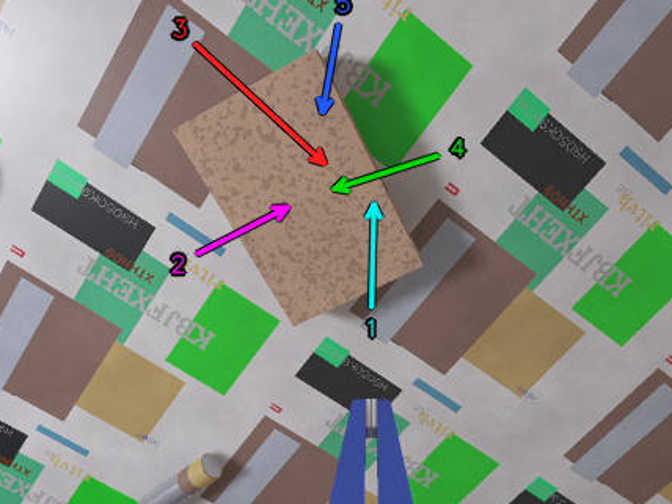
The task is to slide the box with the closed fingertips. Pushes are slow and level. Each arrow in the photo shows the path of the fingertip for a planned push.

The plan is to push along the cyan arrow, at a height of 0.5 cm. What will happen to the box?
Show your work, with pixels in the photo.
The push goes from [371, 307] to [374, 204].
In the photo, it goes mostly up.
The center of mass is at [306, 196].
The push's line passes right of the center of mass.
Pushing up, right of the center of mass, turns it counterclockwise.
Answer: It slides, and turns counterclockwise by about 25° (seen from above).
